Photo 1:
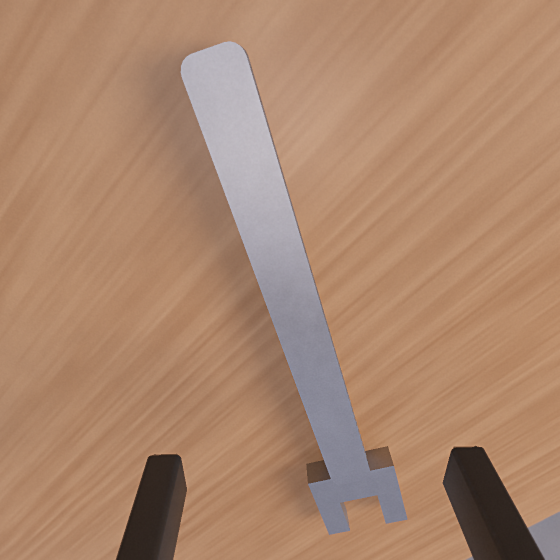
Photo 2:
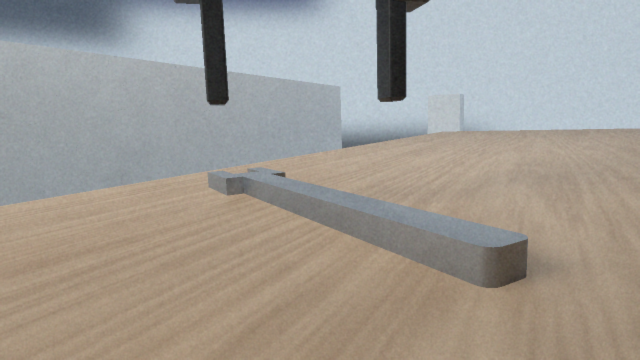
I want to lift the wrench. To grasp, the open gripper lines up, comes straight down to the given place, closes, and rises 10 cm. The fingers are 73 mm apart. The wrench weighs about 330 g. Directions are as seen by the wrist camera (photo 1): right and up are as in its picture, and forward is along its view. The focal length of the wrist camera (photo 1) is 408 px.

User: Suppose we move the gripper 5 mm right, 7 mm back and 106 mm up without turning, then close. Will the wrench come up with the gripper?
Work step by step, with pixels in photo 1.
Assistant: Open fingertips: (199, 79) and (474, 75)
Their height above the table: 6 mm
Way in: a finger hits the wrench at (181, 72).
Answer: No.
